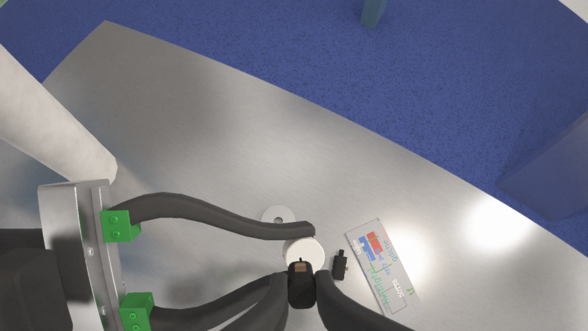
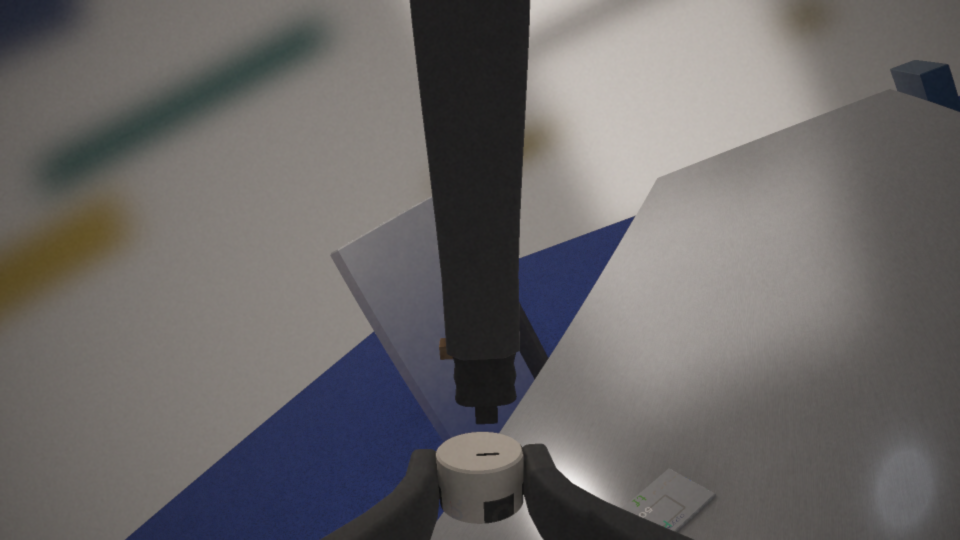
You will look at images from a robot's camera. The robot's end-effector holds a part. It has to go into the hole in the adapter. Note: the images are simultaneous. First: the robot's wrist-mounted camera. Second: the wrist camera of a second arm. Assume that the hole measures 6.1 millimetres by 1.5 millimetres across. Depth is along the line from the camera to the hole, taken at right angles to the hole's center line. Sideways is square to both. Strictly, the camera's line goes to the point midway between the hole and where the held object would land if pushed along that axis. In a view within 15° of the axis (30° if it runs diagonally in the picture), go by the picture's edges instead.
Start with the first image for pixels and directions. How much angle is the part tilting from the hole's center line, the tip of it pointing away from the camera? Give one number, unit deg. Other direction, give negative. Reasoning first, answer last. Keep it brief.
Tip at (299, 268)
30 mm back along its center line: (301, 291)
If it were straight, that would be at (310, 291)
The difference has a component of 3.1 px closer to the camera
At about 1.96 px/mm, that's 3.1 / 1.96 = 1.6 mm
Its tail end leans asin(1.6 / 30) = 3° that way, so its tip points farther from the camera
Answer: 3
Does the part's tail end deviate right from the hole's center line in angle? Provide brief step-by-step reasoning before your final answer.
Tip at (299, 268)
30 mm back along its center line: (301, 291)
If it were straight, that would be at (310, 291)
The difference has a component of 7.6 px left
At about 2.24 px/mm, that's 7.6 / 2.24 = 3.4 mm
Its tail end leans asin(3.4 / 30) = 7° that way, so its tip points right
Answer: No
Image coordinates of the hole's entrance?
(300, 262)
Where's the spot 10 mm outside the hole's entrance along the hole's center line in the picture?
(303, 268)
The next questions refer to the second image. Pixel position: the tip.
(486, 423)
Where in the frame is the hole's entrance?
(487, 454)
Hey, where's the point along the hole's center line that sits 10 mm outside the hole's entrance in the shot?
(486, 420)
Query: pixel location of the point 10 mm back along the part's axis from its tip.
(485, 388)
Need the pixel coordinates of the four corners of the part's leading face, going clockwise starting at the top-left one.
(475, 422), (497, 421), (498, 423), (475, 424)
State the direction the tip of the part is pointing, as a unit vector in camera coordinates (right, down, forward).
[0.04, 0.97, 0.25]
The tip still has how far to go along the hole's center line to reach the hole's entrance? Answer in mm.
10.1 mm
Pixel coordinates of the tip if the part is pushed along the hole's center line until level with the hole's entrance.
(488, 458)
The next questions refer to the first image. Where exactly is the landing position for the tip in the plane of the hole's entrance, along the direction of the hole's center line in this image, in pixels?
(297, 262)
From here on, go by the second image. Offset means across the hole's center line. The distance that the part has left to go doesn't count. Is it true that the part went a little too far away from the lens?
No
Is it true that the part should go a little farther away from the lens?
Yes
